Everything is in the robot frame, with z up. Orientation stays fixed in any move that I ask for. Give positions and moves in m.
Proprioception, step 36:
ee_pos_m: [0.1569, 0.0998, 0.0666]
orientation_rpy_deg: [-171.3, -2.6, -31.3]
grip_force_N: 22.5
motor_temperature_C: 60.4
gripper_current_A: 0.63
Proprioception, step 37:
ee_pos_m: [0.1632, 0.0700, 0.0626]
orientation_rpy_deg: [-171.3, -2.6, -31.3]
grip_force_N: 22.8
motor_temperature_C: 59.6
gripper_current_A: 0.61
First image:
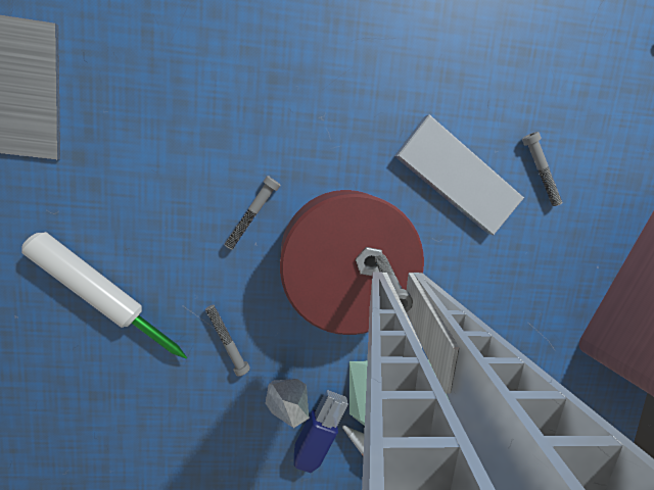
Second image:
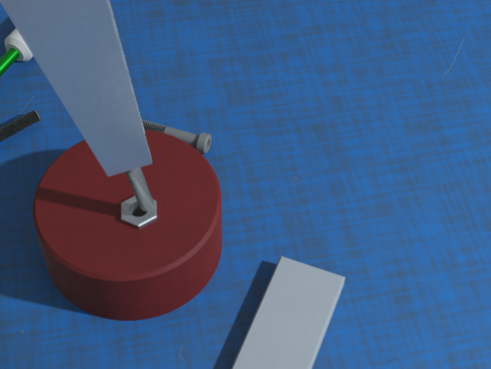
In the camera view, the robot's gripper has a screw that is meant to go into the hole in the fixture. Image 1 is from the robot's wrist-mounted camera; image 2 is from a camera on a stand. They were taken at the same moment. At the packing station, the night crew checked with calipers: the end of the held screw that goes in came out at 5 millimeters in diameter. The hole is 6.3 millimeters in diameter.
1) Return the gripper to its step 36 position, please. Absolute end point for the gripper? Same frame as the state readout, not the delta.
[0.1569, 0.0998, 0.0666]
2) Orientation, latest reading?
[-171.3, -2.6, -31.3]
